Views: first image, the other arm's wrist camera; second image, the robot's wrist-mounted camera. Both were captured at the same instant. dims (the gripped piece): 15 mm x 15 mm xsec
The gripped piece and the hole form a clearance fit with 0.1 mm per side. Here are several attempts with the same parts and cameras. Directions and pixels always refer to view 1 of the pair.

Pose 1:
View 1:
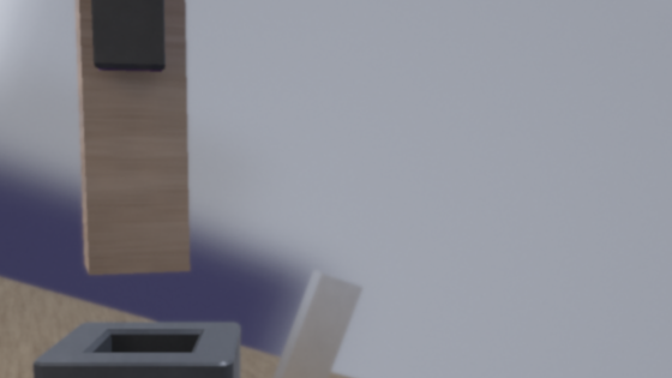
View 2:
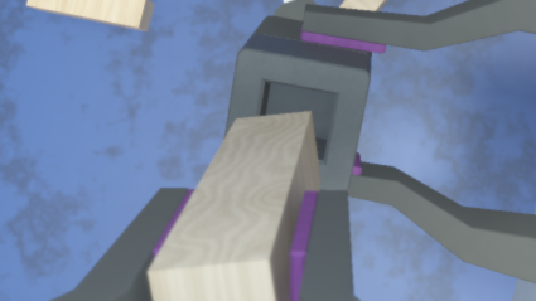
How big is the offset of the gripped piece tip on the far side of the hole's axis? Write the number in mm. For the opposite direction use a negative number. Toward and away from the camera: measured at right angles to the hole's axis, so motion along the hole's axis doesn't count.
1.8
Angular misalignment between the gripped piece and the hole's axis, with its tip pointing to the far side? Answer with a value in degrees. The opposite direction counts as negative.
0.0
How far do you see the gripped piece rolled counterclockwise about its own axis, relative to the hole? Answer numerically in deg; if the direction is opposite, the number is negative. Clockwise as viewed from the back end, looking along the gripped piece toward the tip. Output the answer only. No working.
17.0
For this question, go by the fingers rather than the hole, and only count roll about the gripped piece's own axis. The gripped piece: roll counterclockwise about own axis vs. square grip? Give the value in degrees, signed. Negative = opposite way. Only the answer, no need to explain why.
7.1
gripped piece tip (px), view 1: (135, 266)
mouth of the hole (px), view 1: (147, 339)
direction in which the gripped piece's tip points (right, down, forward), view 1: [0.00, 0.99, 0.14]

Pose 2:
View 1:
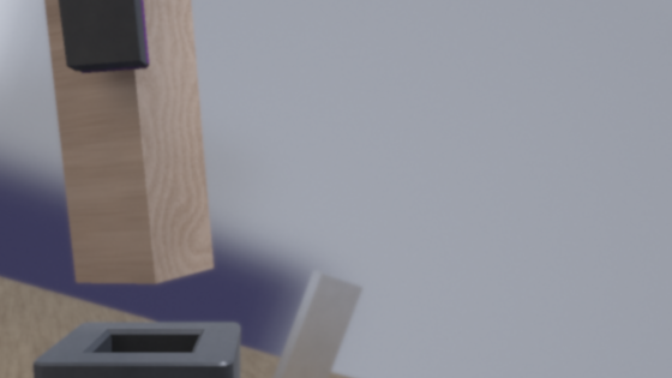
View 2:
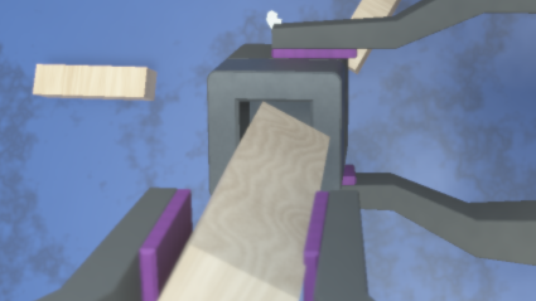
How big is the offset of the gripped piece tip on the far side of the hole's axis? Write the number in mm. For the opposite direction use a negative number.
-2.5
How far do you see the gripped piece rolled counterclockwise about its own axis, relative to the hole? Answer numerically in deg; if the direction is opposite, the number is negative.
-28.6
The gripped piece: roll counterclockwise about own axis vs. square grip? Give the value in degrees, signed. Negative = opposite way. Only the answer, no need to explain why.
-28.6
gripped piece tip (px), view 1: (146, 275)
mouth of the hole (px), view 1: (147, 339)
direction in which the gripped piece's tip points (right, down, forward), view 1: [0.07, 0.99, 0.14]
